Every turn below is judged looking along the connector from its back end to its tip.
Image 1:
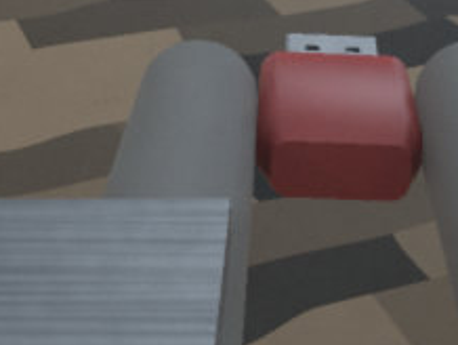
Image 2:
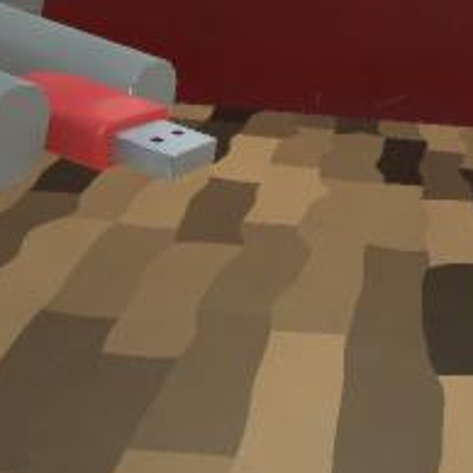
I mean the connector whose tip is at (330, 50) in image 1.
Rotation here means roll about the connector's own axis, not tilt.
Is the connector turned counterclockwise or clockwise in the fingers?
clockwise
